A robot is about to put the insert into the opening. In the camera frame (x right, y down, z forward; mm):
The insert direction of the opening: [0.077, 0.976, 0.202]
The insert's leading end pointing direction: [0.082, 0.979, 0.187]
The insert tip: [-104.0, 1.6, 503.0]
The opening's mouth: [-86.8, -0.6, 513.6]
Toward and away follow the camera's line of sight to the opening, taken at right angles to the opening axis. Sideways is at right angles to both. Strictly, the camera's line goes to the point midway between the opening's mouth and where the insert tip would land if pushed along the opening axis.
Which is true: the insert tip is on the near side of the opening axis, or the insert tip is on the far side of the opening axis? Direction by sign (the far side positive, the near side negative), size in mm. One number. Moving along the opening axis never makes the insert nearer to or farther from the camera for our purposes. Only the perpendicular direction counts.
-7.1

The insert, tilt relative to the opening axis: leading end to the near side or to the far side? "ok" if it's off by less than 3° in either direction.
ok

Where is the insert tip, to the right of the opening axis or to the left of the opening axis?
left

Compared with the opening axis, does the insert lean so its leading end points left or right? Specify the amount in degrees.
0°
